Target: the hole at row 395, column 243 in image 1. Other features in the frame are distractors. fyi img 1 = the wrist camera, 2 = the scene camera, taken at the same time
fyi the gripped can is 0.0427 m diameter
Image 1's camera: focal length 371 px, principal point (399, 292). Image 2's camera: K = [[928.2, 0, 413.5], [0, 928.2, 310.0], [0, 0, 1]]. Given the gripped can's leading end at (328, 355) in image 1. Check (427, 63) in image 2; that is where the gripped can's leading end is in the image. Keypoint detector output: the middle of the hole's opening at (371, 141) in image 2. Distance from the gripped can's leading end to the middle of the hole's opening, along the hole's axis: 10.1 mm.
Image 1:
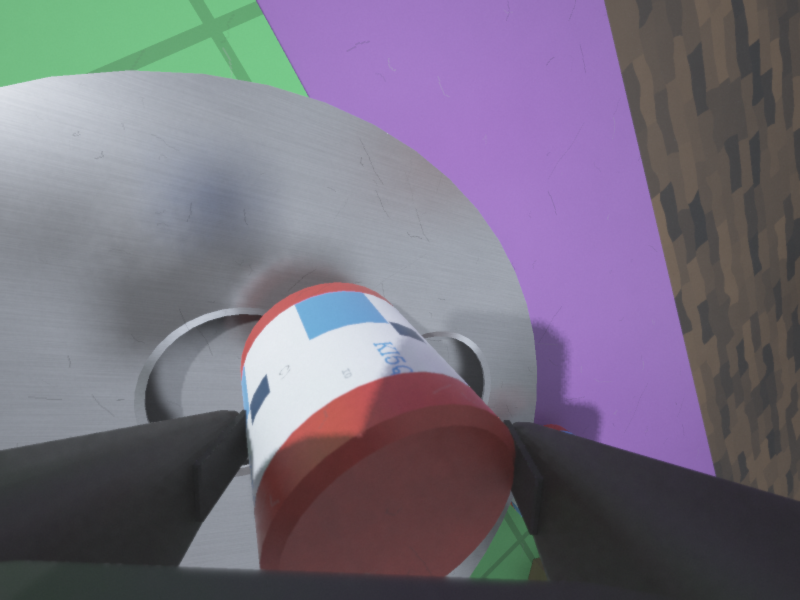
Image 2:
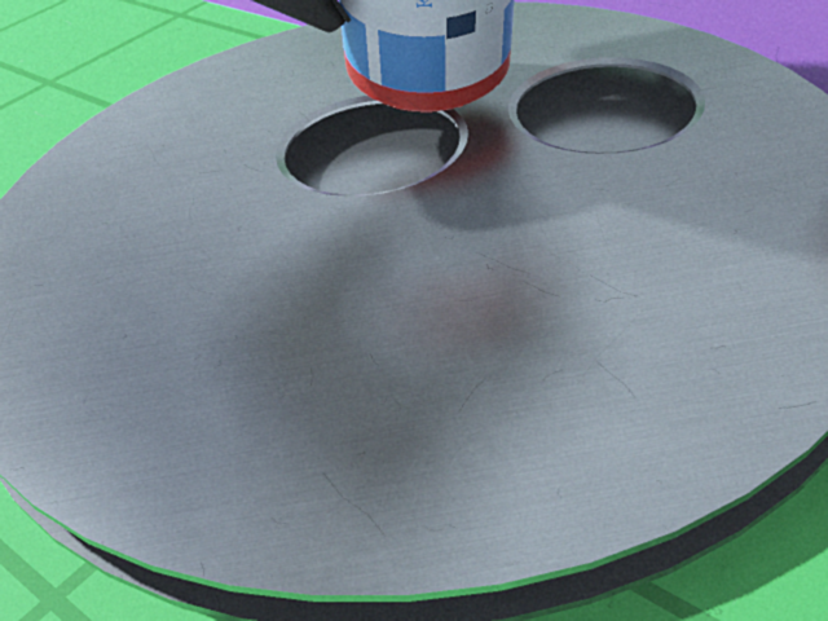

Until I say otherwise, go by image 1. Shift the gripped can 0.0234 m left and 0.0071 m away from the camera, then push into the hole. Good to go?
No. Swing the gripped can's rear end 11.3 degrees towards the camera, pivoting on its leading end. Then make that move, and guide it straight in.
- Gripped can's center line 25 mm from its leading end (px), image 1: (358, 418)
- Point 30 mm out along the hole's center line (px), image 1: (247, 462)
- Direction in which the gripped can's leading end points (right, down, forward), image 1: [-0.41, -0.38, 0.83]
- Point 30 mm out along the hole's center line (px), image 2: (352, 29)
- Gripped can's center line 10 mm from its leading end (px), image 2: (427, 30)
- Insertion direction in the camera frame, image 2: [0.11, 0.75, 0.65]
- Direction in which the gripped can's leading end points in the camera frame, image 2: [0.03, 0.62, 0.78]
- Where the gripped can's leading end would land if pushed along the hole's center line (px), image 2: (431, 98)
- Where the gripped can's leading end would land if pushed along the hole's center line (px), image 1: (319, 342)
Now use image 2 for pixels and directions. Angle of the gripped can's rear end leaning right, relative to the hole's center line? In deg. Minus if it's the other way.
4.0
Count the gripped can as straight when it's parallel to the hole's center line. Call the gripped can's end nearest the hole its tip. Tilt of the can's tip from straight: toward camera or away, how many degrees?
Away, 10.6°
